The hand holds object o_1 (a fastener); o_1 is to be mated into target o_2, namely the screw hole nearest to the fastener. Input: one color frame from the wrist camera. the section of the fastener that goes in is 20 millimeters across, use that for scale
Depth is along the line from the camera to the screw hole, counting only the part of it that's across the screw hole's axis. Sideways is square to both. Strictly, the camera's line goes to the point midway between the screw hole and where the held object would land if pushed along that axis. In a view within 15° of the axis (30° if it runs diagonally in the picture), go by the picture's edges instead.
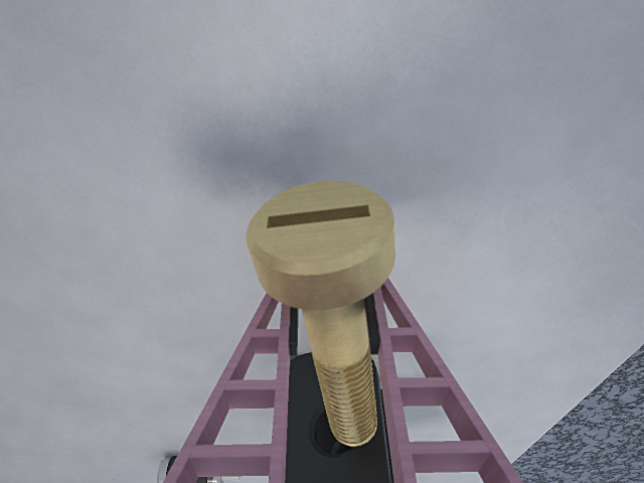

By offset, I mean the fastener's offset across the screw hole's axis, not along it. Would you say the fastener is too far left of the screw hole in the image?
No
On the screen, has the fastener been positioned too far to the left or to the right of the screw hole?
It has been positioned too far to the right.
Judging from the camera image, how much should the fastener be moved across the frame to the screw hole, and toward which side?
7 mm toward the left
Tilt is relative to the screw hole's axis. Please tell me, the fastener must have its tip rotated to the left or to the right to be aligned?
To the right.
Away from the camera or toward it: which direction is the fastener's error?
Toward the camera.
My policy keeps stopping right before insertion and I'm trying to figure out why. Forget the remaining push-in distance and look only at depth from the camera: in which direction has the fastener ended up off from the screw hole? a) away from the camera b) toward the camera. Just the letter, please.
b
